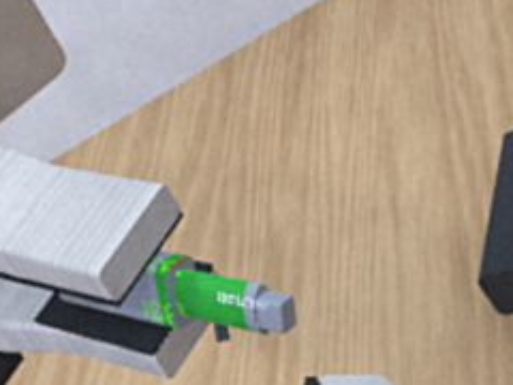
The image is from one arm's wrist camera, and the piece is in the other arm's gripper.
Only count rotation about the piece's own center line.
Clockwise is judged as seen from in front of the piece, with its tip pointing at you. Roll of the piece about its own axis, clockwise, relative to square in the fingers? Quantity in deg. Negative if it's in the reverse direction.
23
